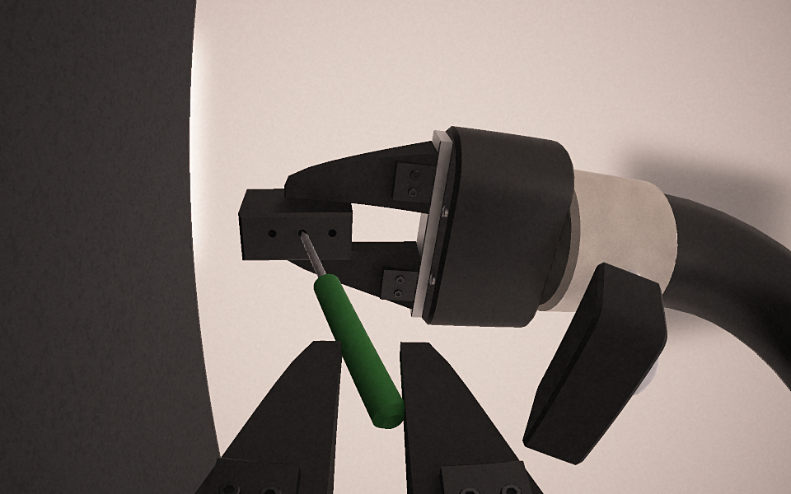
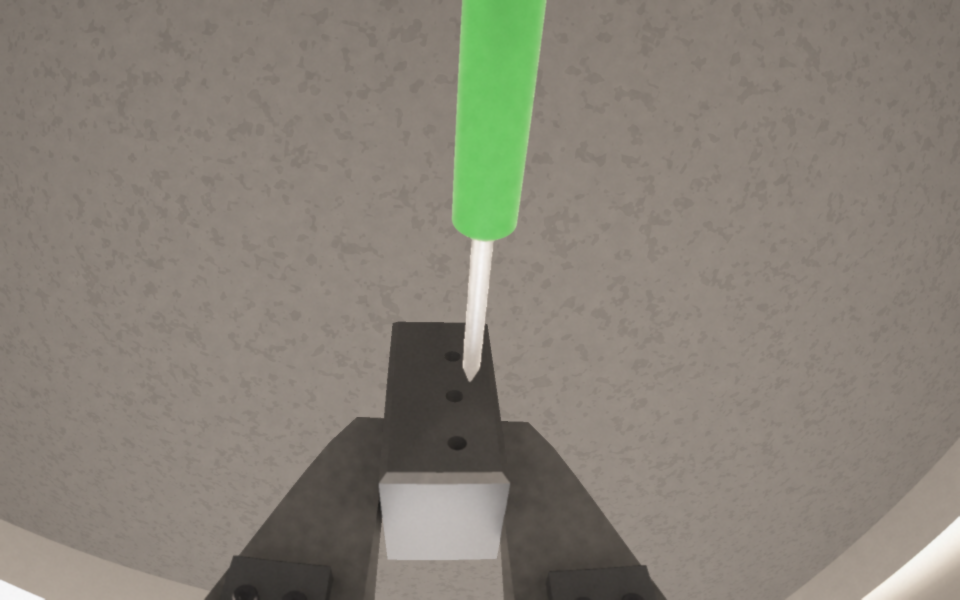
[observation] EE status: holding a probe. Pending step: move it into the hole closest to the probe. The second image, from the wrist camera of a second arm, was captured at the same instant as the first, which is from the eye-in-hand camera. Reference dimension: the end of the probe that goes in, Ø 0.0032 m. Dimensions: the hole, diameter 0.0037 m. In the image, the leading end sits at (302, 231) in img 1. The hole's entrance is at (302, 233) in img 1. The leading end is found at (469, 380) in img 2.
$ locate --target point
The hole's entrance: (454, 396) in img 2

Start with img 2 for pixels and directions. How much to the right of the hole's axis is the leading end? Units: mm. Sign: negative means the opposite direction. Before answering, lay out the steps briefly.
Leading end at (469, 380), hole at (454, 396)
Gap along the axis ≈ 4.3 mm
Pushed straight in, it lands at (468, 396)
Its miss has a component of 14.3 px to the right
Scale that way ≈ 4.93 px/mm
Offset = 14.3 / 4.93 = 2.9 mm
Answer: 2.9

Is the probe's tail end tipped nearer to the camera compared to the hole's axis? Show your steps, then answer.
If it were straight, the probe would be seen about 49° from end-on
It's seen about 35° from end-on
Its tail end leans 49 - 35 = 14° nearer to the camera, so its leading end points further from the camera
Answer: Yes

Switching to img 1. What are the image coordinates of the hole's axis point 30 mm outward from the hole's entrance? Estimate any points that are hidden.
(300, 270)

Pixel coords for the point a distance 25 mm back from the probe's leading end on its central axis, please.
(316, 262)

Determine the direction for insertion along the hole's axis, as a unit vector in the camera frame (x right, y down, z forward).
[-0.15, -0.49, 0.86]

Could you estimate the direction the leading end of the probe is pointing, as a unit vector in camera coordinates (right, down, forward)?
[-0.37, -0.49, 0.79]

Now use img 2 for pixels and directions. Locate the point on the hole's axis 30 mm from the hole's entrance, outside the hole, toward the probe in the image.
(461, 266)

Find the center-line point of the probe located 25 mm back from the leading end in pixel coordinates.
(477, 292)

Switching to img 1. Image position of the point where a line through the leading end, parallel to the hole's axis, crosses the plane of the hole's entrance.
(302, 227)

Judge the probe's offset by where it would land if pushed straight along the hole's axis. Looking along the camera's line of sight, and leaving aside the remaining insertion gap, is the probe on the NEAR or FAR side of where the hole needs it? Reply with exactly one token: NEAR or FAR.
NEAR

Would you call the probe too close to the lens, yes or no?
Yes
